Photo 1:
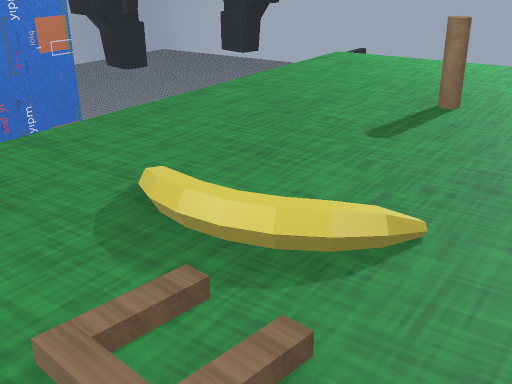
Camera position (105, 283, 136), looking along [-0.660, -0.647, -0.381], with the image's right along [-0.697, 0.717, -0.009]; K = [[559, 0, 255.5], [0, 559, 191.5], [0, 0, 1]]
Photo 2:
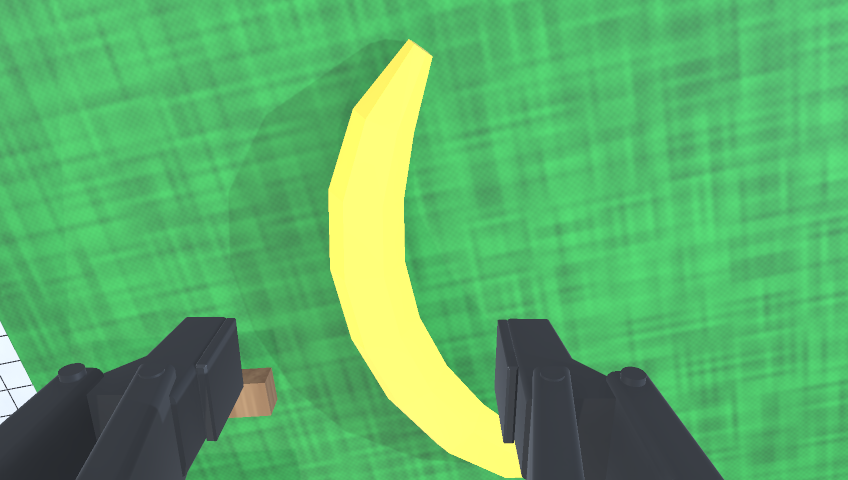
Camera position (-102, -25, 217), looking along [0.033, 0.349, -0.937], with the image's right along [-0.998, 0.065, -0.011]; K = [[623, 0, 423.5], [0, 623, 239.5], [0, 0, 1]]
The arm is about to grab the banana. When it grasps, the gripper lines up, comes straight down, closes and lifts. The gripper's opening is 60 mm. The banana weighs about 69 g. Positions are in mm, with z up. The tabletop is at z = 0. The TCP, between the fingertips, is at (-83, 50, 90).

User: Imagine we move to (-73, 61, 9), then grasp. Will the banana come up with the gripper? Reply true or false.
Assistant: true
